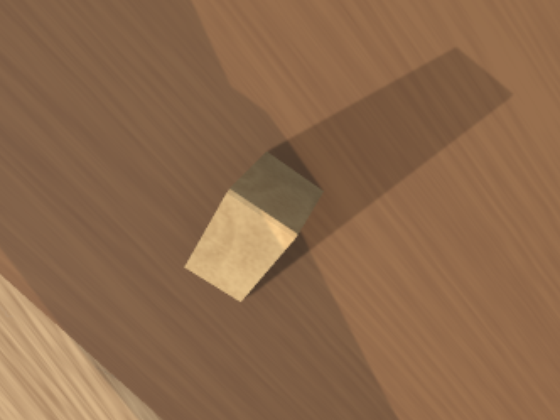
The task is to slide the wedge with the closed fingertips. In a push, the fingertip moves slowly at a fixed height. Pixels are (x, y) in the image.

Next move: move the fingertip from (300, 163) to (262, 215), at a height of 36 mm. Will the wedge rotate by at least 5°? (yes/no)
no
